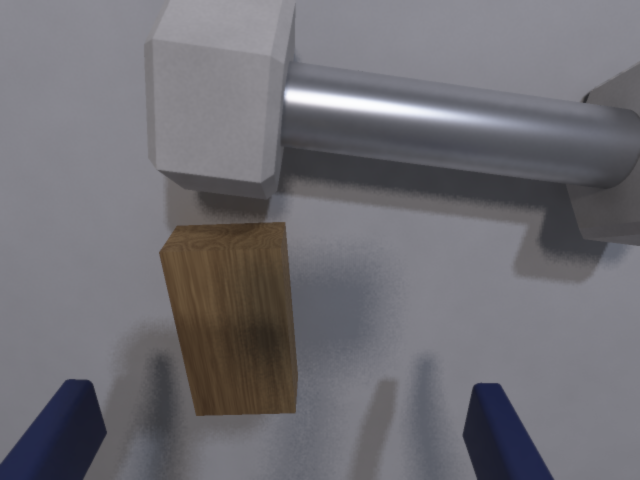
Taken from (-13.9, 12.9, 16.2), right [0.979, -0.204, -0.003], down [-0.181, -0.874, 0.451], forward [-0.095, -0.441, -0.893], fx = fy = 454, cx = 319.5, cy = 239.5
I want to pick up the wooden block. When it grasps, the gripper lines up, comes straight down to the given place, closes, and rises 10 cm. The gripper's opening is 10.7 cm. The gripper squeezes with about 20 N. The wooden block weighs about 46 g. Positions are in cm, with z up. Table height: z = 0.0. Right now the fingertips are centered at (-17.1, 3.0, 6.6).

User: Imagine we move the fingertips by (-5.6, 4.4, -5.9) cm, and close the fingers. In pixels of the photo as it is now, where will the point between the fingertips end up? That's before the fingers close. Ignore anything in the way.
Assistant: (122, 226)

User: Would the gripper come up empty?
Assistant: Yes

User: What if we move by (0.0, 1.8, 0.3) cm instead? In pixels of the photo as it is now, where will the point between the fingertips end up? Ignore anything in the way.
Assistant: (267, 373)
